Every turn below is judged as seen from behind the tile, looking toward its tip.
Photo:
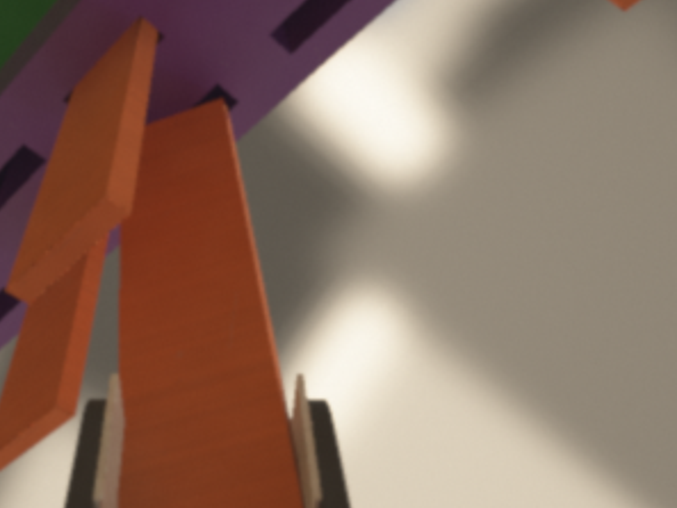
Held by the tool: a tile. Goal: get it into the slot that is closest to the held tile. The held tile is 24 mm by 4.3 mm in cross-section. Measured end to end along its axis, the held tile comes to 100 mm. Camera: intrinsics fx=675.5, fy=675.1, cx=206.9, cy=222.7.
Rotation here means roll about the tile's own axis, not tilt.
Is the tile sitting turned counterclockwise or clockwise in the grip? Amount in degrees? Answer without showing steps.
counterclockwise, 19 deg
